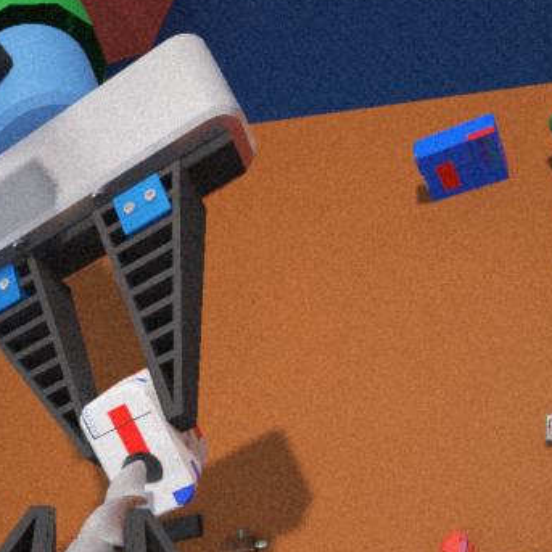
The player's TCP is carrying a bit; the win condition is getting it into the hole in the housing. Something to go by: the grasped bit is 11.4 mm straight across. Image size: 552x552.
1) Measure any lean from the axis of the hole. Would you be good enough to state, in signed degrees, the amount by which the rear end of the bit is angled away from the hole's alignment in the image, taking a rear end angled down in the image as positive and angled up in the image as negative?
+3°
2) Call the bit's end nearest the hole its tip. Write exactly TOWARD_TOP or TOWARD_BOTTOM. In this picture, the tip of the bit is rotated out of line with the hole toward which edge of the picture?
TOWARD_TOP
